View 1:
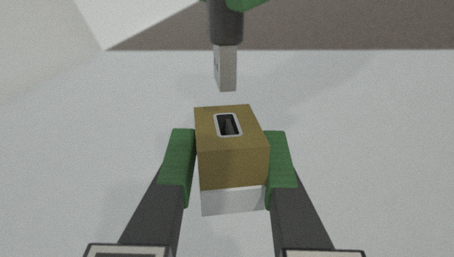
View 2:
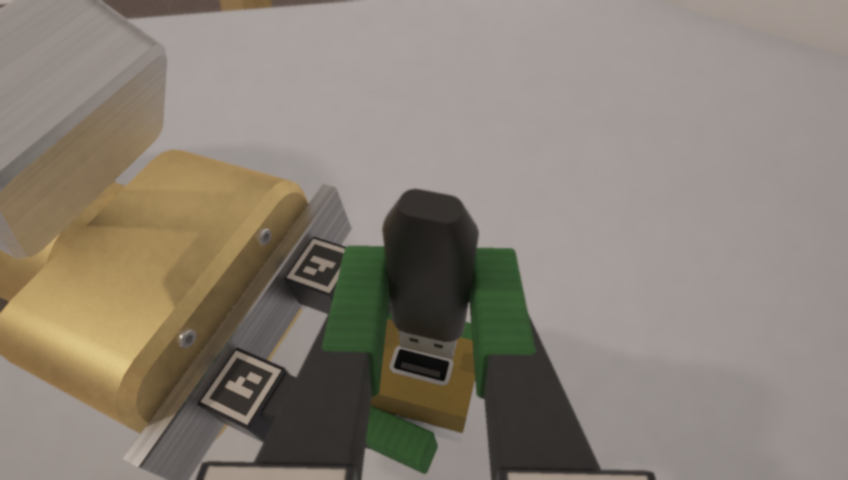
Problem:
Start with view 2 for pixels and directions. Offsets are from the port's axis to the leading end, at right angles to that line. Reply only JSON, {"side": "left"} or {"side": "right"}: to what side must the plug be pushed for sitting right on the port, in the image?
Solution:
{"side": "left"}
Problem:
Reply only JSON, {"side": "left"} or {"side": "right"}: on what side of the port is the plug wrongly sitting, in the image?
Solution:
{"side": "right"}
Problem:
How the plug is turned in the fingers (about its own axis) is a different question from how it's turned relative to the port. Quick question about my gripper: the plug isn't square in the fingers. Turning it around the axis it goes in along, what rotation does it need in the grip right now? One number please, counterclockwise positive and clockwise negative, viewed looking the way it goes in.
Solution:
13.0°
